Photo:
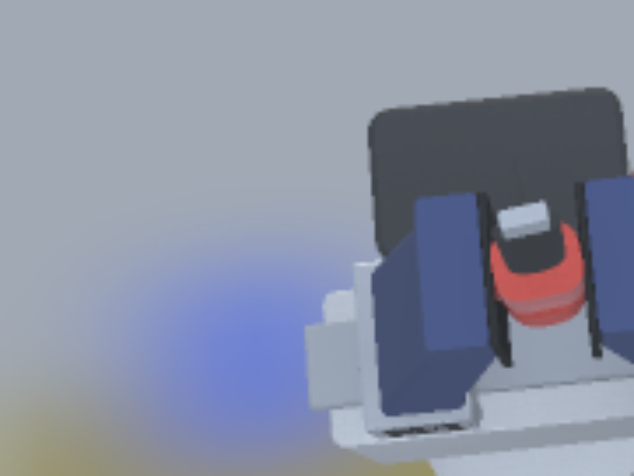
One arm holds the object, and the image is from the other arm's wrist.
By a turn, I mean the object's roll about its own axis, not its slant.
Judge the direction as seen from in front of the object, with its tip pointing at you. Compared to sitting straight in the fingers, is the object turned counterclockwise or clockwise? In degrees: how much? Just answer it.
7° counterclockwise
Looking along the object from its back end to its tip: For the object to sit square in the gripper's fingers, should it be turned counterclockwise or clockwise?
counterclockwise
